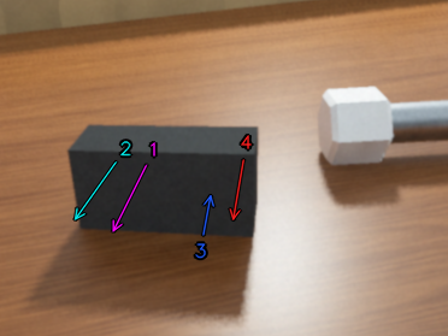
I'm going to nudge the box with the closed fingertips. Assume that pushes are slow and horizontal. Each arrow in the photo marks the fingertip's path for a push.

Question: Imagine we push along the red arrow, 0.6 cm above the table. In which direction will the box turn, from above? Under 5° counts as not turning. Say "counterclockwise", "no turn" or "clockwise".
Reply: clockwise
